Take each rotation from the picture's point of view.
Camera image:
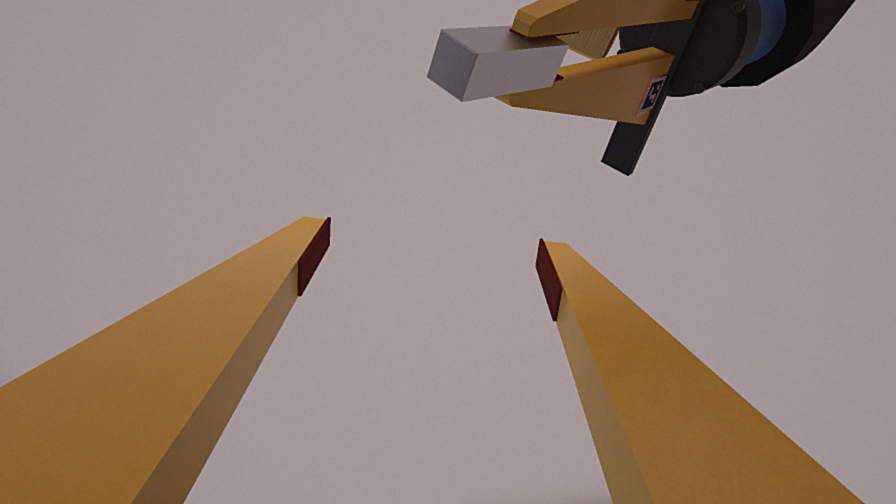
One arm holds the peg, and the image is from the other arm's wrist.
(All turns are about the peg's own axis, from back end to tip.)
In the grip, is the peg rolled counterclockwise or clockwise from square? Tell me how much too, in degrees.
5° clockwise
